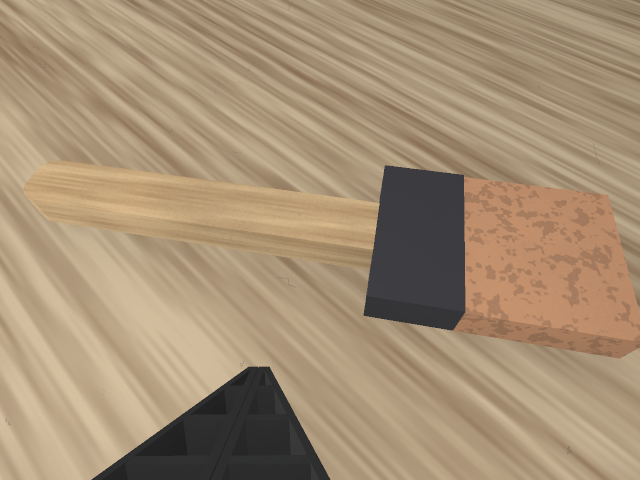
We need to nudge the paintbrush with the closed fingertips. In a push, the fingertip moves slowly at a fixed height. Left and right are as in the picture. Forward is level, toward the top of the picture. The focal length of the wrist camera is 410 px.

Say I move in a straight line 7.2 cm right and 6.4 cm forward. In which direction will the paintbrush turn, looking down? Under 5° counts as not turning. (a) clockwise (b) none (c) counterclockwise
c
